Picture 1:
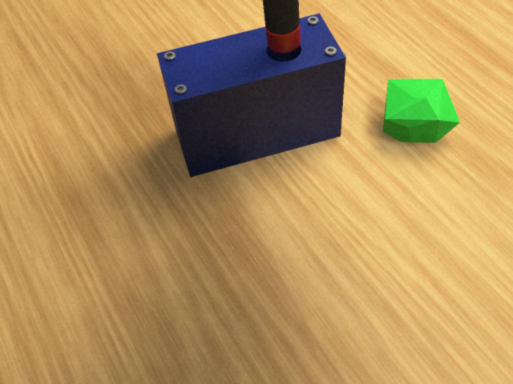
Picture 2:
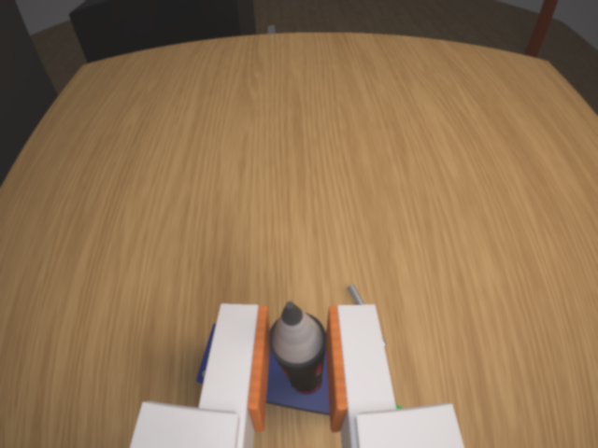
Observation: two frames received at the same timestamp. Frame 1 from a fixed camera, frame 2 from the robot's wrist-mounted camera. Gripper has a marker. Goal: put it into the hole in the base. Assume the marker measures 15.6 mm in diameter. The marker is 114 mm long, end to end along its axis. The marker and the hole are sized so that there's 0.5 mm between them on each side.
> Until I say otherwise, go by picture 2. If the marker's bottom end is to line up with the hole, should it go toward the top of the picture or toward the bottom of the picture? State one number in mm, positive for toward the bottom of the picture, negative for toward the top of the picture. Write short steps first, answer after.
Bottom at (306, 379), hole at (306, 379)
Gap along the axis ≈ 4.3 mm
Pushed straight in, it lands at (306, 380)
Its miss has a component of 0.6 px toward the bottom of the picture
Scale that way ≈ 1.83 px/mm
Offset = 0.6 / 1.83 = 0.3 mm
So: -0.3

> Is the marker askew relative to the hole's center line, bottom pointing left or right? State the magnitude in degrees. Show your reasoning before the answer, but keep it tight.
Bottom at (306, 379)
50 mm back along its center line: (302, 362)
If it were straight, that would be at (307, 363)
The difference has a component of 4.9 px left
At about 2.72 px/mm, that's 4.9 / 2.72 = 1.8 mm
Its tail end leans asin(1.8 / 50) = 2° that way, so its bottom points right
So: Right, 2°
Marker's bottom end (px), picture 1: (283, 42)
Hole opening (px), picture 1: (283, 49)
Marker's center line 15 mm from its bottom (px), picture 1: (281, 16)
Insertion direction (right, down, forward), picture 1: [0.06, 0.60, 0.80]
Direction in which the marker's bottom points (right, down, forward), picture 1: [0.10, 0.58, 0.81]
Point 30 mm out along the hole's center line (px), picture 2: (306, 371)
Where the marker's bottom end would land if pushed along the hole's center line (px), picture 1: (284, 50)

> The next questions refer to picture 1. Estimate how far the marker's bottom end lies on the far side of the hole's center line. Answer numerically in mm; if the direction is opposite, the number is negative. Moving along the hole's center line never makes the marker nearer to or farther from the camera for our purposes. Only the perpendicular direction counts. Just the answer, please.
-0.2

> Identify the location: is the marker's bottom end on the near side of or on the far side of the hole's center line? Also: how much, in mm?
Near side, 0.2 mm

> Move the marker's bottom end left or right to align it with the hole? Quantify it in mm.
Left, 0.2 mm

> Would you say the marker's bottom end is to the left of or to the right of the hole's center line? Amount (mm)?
Right, 0.2 mm
